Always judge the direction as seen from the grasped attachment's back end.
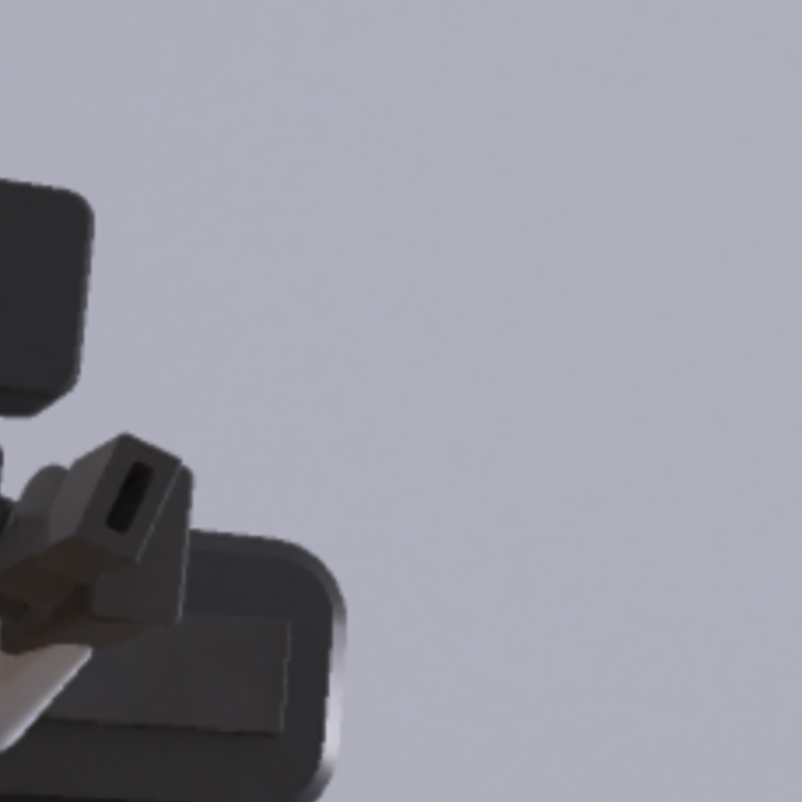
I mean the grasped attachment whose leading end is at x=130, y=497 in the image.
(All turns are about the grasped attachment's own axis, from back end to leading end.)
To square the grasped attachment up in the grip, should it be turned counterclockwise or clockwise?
clockwise
